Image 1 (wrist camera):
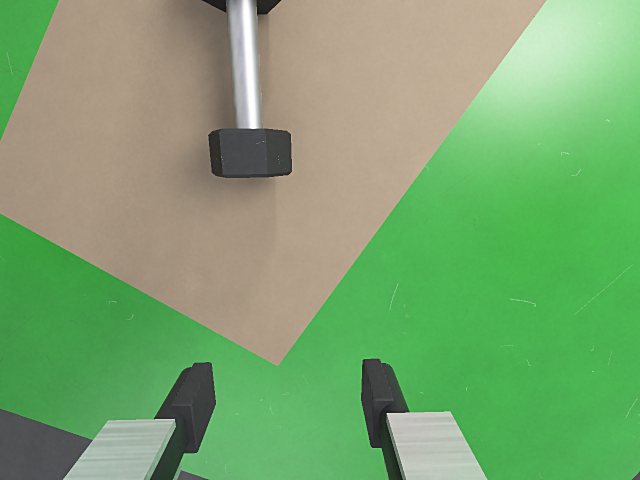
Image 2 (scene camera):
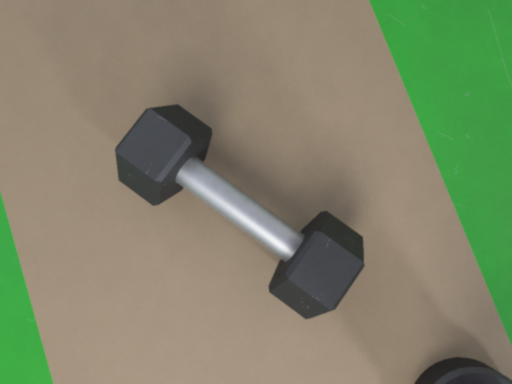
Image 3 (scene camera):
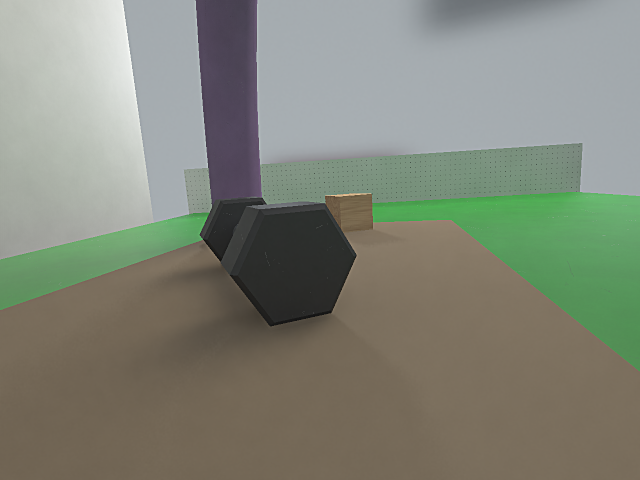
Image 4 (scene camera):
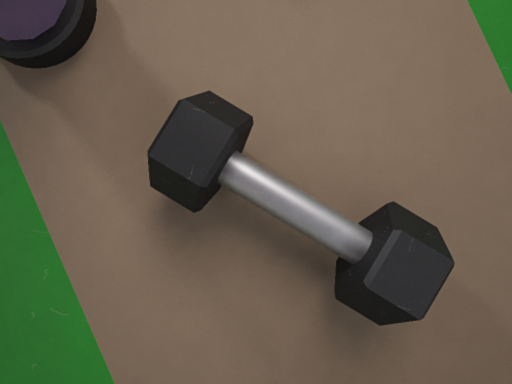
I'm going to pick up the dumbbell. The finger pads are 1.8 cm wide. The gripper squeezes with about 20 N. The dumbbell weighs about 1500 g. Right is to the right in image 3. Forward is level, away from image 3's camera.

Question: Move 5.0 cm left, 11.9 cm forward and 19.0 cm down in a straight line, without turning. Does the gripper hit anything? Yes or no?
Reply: Yes
